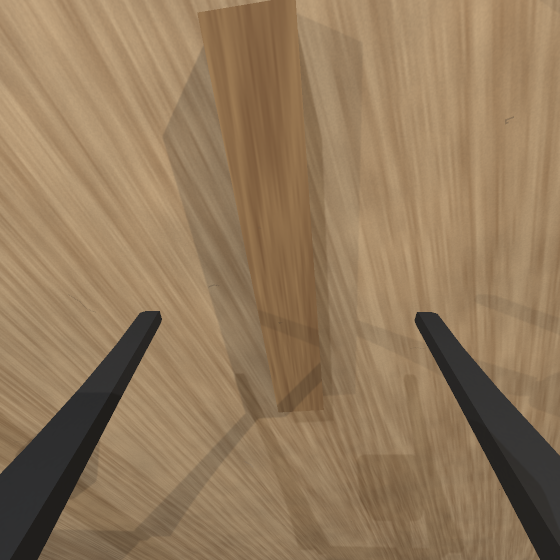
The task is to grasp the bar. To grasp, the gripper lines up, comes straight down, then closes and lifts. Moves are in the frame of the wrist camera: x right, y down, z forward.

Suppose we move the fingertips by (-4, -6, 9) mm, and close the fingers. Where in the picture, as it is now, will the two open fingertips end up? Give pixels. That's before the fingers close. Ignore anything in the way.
(161, 298) and (395, 298)

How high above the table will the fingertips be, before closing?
28 mm

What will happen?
The fingers miss it, and close on air.

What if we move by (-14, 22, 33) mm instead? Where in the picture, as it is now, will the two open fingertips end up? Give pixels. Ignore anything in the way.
(159, 352) and (354, 353)

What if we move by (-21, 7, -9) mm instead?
(91, 337) and (365, 339)
